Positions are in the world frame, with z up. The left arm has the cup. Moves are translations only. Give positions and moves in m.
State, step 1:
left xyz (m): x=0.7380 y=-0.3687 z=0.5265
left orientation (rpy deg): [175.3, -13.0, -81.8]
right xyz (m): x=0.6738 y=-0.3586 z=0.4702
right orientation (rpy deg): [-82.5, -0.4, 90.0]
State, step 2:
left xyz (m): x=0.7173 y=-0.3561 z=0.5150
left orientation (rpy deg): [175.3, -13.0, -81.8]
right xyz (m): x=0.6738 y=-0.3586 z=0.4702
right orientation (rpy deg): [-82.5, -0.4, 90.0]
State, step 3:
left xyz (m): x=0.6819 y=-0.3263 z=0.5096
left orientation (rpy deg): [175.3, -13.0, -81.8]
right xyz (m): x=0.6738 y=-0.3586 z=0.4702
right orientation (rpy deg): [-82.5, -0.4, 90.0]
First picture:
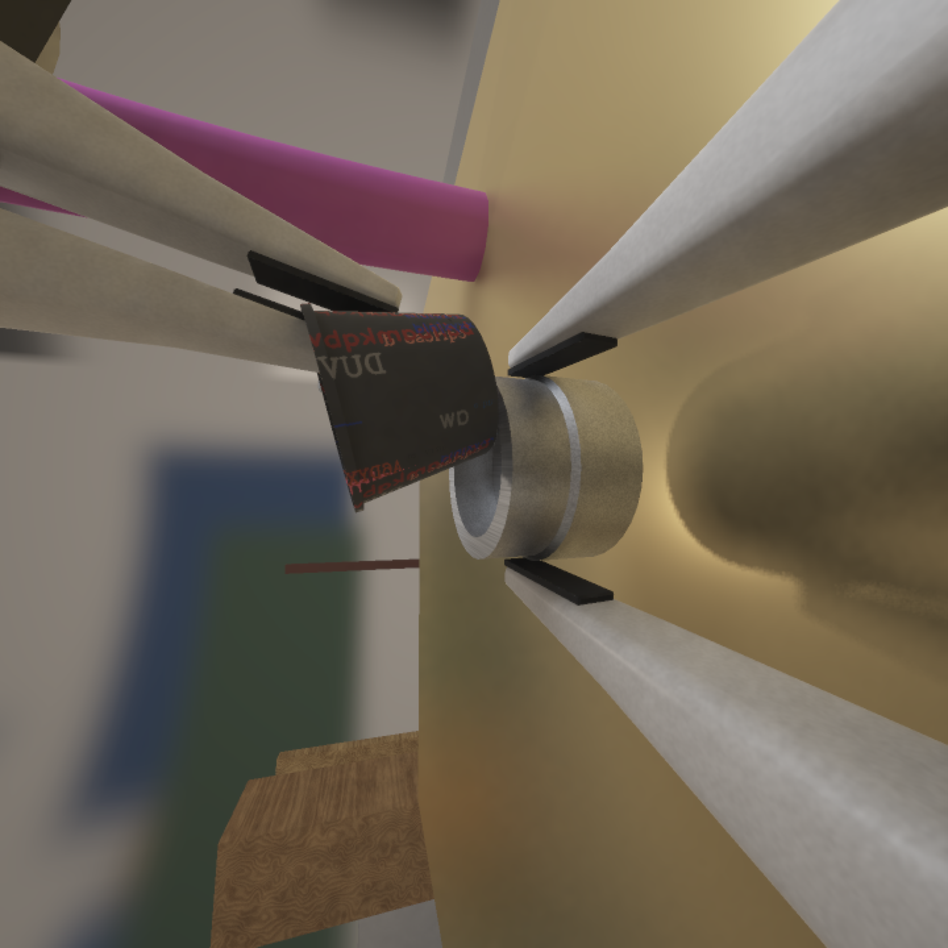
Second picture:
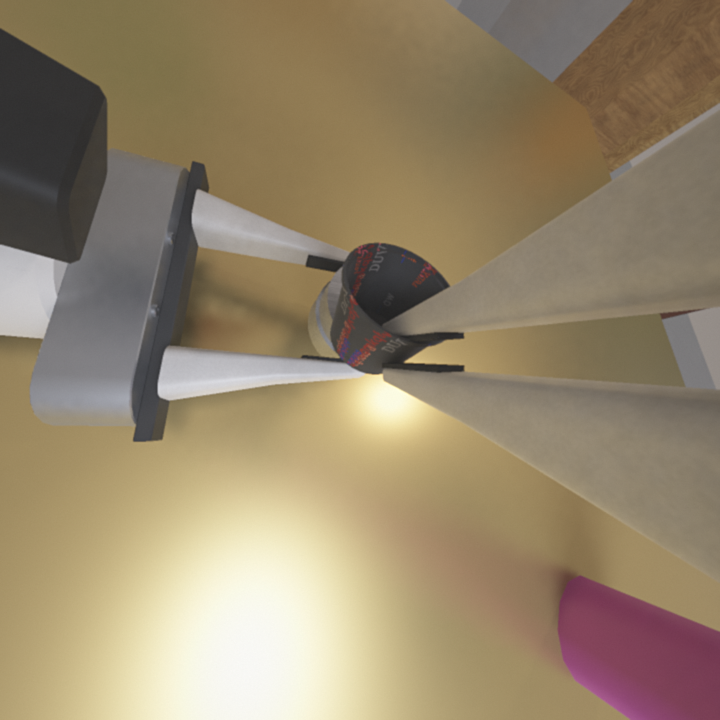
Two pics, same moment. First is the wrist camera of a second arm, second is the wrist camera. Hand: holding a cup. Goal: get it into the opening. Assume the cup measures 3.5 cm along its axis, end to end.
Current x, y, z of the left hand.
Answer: x=0.6819 y=-0.3263 z=0.5096
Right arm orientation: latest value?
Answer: [-82.5, -0.4, 90.0]
